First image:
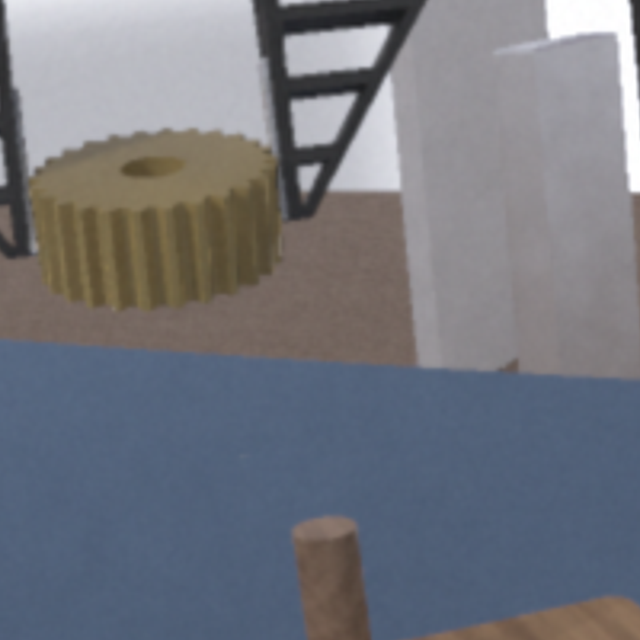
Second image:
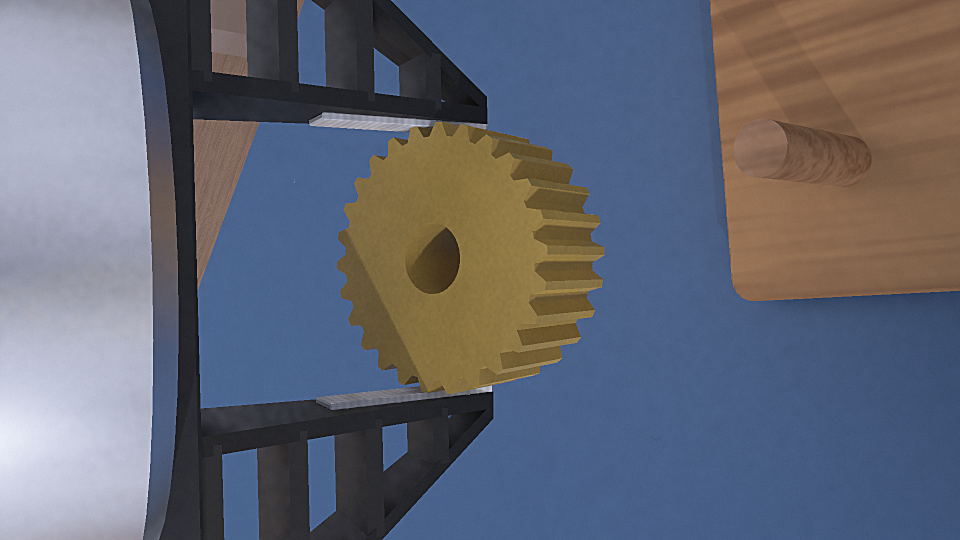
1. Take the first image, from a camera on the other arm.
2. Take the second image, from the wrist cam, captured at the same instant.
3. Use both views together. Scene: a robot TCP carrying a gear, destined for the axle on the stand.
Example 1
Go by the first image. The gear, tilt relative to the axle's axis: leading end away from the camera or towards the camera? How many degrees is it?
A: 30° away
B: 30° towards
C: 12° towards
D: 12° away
D
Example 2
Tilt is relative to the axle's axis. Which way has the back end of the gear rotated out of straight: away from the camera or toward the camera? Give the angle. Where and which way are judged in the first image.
Toward the camera, 12°
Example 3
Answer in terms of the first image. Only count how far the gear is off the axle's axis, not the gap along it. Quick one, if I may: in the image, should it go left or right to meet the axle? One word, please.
right
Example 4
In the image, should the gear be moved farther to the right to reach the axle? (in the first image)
Yes
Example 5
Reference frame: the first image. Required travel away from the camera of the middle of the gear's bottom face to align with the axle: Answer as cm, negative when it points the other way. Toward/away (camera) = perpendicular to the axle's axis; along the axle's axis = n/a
-2.3
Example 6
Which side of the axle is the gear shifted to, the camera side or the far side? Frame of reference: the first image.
The far side, 23 mm.
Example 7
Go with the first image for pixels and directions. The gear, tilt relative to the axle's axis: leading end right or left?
Left
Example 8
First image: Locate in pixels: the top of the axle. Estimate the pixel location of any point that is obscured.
(324, 528)
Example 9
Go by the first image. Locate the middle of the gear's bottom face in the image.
(161, 261)
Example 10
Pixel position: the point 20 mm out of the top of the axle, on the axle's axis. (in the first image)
(309, 406)
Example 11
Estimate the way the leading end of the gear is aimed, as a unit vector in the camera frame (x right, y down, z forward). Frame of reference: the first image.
[0.00, 0.93, 0.37]
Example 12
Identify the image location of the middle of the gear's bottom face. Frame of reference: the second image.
(495, 258)
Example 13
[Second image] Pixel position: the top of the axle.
(759, 148)
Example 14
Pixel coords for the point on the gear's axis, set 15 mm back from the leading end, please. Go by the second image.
(437, 258)
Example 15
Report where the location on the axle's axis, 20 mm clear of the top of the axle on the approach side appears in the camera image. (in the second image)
(695, 138)
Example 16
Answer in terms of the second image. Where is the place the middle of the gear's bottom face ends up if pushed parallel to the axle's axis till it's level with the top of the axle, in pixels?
(646, 256)
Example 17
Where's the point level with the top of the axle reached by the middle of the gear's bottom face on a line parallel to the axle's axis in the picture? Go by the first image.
(193, 498)
